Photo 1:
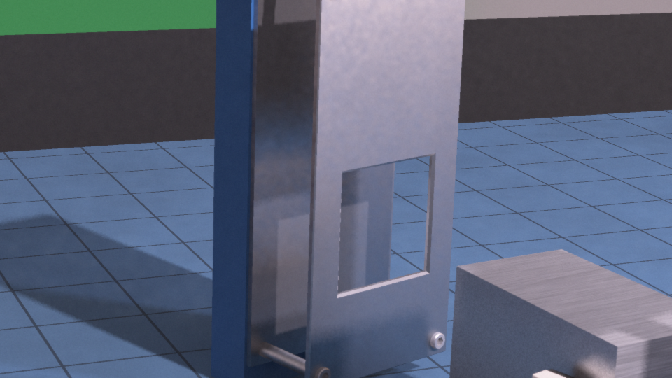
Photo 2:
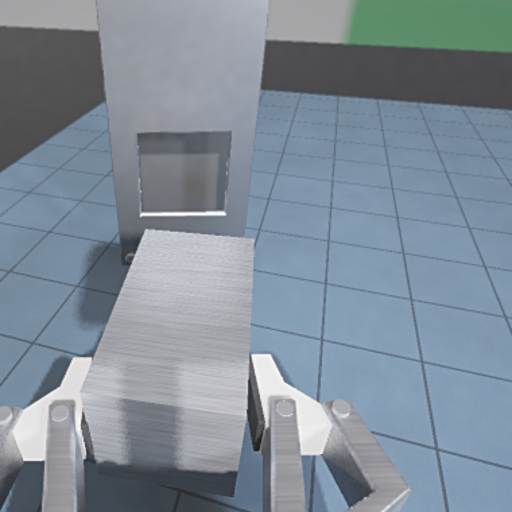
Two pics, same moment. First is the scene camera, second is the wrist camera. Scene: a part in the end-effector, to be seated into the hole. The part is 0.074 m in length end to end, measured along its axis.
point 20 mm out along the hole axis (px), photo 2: [184, 196]
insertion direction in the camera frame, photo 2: [-0.02, -0.59, 0.80]
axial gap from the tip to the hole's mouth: 50 mm
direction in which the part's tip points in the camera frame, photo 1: [-0.52, -0.25, 0.82]
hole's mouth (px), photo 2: [183, 175]
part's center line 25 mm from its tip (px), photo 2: [188, 320]
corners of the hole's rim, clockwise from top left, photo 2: [136, 133], [230, 132], [224, 213], [141, 214]

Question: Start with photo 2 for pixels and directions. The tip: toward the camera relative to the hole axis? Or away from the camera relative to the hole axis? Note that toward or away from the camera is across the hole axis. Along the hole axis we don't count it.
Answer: away

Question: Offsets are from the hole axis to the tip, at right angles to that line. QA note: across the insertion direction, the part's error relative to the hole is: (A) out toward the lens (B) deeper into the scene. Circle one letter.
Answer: B
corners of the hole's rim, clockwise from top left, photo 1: [343, 173], [434, 155], [427, 271], [339, 295]

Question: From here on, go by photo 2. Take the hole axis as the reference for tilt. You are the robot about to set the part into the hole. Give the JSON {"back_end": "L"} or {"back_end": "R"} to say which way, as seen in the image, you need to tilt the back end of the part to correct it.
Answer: {"back_end": "R"}

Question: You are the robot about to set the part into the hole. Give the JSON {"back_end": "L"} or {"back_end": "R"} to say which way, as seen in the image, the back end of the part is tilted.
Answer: {"back_end": "L"}

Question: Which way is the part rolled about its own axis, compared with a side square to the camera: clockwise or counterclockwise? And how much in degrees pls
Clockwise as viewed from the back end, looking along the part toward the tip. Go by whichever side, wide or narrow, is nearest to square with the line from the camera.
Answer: 7° counterclockwise
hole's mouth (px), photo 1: [387, 224]
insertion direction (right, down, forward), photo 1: [-0.67, -0.22, 0.71]

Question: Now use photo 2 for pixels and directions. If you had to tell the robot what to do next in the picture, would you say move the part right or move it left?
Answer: I'd say move it left.
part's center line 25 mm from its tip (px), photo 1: [556, 345]
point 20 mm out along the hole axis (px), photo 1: [430, 238]
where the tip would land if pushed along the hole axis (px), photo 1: [394, 278]
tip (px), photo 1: [505, 319]
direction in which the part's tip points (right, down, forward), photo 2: [0.17, -0.59, 0.79]
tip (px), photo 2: [197, 276]
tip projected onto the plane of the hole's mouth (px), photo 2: [191, 211]

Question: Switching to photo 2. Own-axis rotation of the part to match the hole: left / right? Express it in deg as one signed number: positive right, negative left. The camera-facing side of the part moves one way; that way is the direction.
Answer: 0

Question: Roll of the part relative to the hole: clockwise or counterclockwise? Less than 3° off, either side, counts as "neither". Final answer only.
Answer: neither

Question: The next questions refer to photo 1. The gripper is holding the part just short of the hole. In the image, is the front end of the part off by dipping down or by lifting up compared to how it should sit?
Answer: up

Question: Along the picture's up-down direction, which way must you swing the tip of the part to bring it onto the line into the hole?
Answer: Downward
